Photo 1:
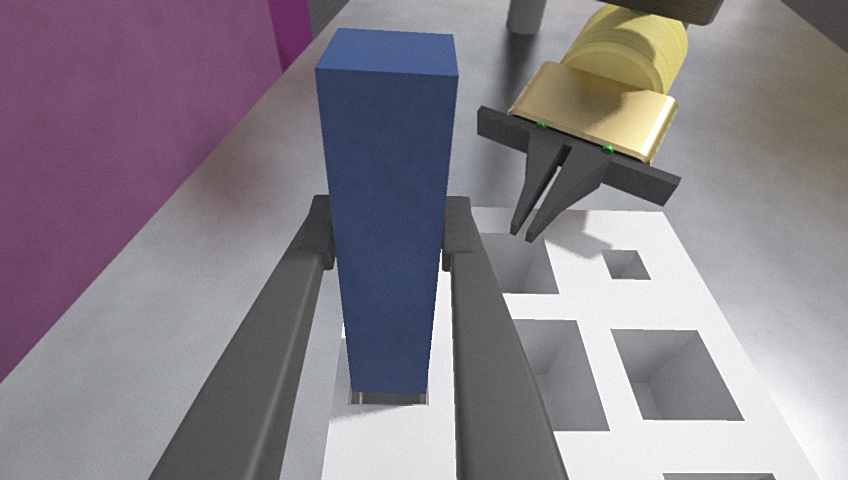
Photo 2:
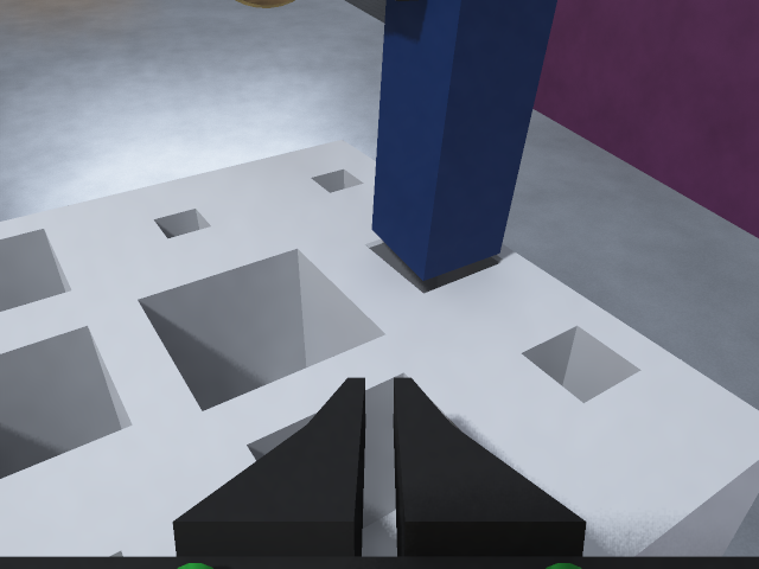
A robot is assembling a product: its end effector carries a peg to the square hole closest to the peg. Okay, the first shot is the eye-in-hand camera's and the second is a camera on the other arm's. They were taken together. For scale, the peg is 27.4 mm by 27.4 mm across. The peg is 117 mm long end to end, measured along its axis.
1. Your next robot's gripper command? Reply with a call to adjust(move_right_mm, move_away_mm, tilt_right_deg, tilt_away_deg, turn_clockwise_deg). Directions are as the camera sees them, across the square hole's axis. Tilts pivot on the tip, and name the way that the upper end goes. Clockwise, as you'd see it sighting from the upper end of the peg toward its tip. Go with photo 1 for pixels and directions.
adjust(-0.6, -0.7, -1, -5, -2)
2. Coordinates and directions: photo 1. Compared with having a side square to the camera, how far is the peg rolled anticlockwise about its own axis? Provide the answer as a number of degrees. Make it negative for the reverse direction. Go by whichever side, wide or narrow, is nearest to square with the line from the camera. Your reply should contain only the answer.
-4
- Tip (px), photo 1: [391, 360]
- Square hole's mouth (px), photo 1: [390, 368]
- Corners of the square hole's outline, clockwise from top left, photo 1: [357, 336], [425, 337], [426, 403], [350, 402]
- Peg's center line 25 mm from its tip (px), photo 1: [391, 320]
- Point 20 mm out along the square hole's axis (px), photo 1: [389, 341]
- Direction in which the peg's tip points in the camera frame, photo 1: [-0.05, 0.76, 0.65]
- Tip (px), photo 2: [434, 241]
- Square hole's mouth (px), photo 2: [433, 252]
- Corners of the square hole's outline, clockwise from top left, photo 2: [369, 244], [441, 220], [500, 260], [424, 290]
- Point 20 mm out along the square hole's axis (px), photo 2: [438, 193]
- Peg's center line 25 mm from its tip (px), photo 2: [445, 166]
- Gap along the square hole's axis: 4.6 mm
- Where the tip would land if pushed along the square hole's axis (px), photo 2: [433, 254]
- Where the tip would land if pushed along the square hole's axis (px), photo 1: [391, 366]
